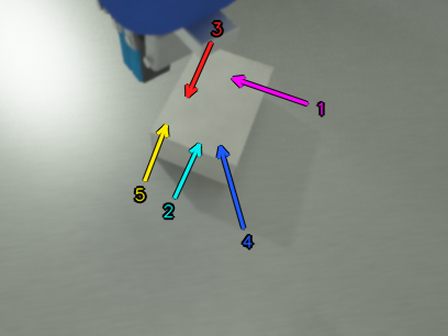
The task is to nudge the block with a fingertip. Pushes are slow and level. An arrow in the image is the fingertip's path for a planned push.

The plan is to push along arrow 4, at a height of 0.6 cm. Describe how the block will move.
It slides along with almost no turn.
